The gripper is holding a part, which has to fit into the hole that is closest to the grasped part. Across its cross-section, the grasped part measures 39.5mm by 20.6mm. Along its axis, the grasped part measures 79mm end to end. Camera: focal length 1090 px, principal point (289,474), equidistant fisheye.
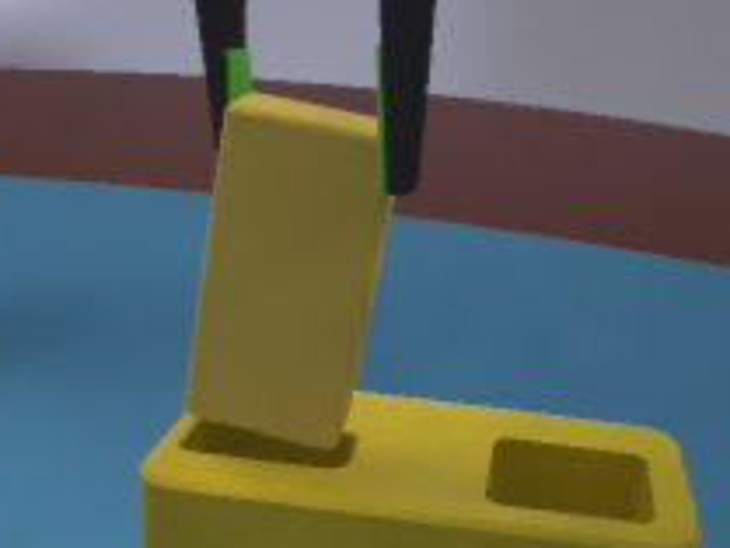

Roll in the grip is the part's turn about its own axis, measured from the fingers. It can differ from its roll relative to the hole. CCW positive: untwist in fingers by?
-31°
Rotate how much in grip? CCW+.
-31°
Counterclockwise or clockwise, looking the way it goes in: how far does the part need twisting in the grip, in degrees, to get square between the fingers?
clockwise, 31 degrees
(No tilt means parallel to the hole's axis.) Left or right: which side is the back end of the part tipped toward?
Right
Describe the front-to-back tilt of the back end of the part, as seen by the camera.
Leaning toward the camera
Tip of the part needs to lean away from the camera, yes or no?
No
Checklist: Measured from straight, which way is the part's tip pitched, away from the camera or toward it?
The tip is pitched 6° away from the camera.
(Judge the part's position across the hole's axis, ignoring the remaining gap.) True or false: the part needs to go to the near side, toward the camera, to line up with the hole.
False
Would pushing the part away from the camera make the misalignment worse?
No
